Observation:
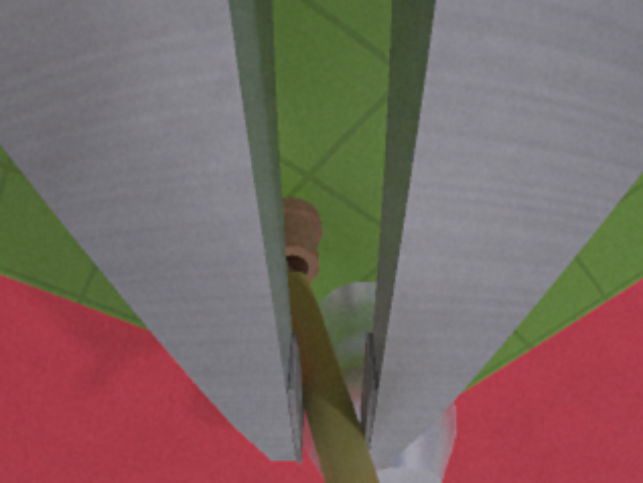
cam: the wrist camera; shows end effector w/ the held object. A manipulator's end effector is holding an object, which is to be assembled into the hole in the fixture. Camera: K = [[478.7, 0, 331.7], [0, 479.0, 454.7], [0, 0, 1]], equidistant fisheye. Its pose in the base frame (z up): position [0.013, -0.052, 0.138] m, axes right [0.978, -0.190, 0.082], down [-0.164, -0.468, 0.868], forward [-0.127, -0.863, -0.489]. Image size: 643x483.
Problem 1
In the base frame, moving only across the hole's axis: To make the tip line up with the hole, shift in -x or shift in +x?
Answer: -x
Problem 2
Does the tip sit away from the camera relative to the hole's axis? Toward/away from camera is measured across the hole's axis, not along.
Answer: no
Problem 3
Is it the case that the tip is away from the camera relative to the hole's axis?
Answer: no
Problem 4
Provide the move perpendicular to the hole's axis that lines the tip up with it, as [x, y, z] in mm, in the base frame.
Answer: [-1.6, -8.7, 0.0]
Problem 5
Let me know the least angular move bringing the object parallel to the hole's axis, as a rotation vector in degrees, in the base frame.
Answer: [-2, -10, 0]
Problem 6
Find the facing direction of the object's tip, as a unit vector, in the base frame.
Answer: [-0.17, 0.04, -0.99]
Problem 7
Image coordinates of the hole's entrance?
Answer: (291, 268)
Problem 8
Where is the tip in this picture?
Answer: (291, 286)
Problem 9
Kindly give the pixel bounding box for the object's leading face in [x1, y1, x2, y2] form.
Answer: [272, 271, 310, 301]
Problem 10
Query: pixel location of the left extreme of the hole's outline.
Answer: (274, 269)
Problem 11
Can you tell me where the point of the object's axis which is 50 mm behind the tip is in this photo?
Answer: (343, 455)
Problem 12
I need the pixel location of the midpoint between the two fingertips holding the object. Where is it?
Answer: (332, 436)
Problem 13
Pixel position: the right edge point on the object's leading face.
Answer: (310, 283)
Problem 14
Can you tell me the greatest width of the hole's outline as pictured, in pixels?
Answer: 34 px
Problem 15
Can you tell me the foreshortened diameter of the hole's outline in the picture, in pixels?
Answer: 26 px
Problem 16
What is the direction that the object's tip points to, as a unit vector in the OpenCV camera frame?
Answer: [-0.25, -0.85, 0.47]
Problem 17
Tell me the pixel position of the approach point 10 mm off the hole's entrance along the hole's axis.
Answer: (292, 290)
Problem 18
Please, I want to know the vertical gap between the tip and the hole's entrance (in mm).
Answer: 18.7 mm
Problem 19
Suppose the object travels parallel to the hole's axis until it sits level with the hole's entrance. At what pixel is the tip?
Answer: (289, 244)
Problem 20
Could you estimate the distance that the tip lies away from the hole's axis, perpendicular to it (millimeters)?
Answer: 8.8 mm
